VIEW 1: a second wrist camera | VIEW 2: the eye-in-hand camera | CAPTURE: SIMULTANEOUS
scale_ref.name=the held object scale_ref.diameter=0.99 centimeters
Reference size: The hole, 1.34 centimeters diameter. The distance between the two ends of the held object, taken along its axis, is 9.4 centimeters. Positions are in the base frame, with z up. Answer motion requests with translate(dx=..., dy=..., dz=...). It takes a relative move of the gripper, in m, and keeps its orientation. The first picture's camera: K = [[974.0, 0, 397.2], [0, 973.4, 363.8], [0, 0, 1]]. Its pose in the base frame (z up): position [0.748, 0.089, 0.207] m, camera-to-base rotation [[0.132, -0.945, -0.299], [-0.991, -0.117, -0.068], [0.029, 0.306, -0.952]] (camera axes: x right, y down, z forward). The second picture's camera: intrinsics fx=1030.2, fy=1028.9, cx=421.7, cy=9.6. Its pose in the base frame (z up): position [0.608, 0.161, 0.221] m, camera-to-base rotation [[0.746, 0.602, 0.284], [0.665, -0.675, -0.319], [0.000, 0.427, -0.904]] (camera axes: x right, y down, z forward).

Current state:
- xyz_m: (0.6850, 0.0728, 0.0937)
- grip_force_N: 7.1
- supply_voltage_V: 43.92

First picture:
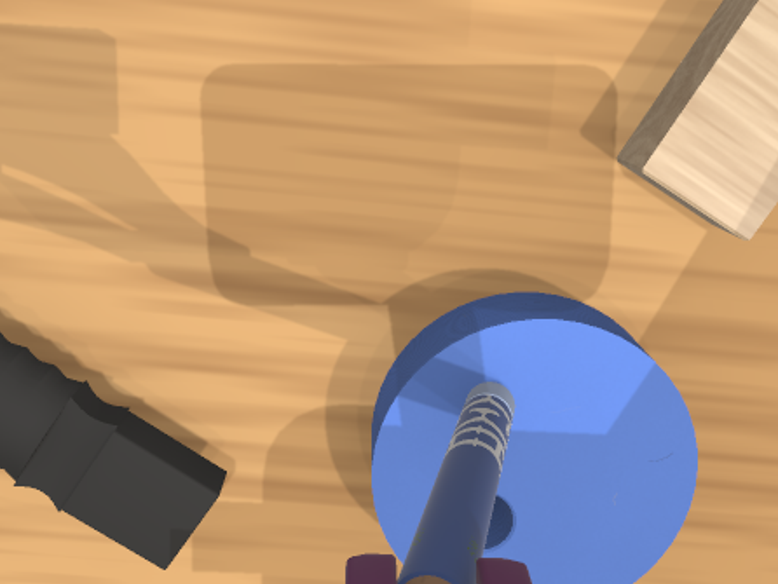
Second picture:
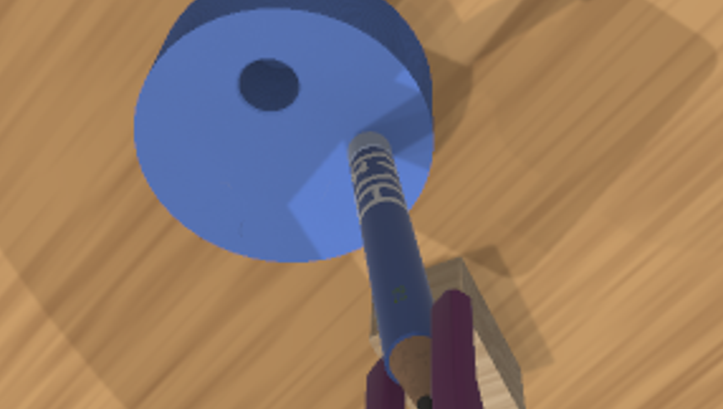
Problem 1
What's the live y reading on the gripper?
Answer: 0.0728

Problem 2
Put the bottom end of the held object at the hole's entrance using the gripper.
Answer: translate(dx=-0.0268, dy=-0.0026, dz=-0.0010)
